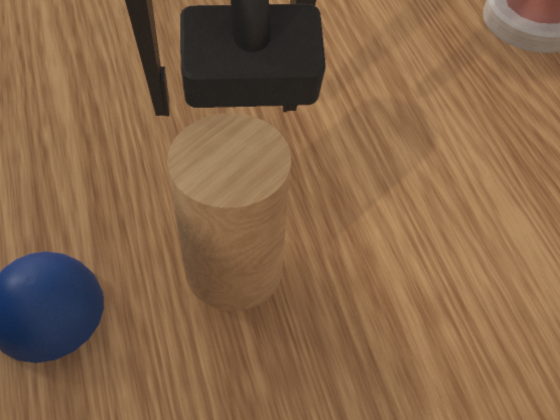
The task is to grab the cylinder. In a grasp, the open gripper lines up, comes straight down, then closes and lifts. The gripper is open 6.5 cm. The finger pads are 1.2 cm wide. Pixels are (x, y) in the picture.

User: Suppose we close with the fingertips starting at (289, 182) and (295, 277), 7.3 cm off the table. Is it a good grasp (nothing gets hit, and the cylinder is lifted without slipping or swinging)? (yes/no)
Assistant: no
